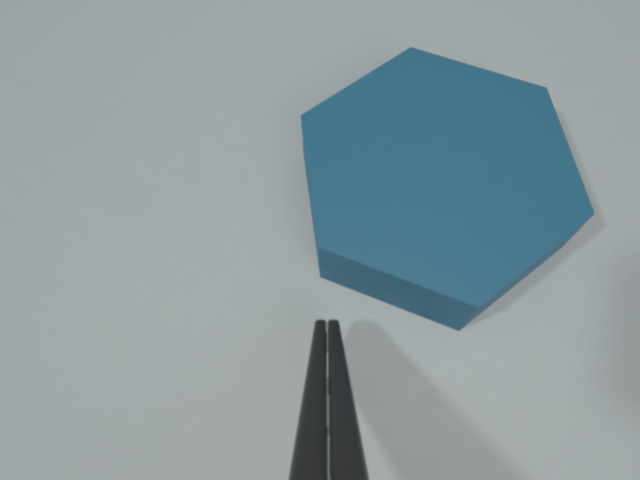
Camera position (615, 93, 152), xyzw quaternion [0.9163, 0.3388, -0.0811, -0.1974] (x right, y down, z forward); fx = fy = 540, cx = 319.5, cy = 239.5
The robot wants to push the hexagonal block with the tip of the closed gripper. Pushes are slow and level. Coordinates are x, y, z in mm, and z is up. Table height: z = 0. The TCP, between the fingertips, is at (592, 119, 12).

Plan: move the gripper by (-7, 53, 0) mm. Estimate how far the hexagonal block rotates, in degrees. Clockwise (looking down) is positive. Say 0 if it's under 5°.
0

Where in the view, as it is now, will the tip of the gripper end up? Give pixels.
(426, 189)

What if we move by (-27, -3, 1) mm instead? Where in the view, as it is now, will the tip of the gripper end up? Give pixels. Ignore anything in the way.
(243, 286)
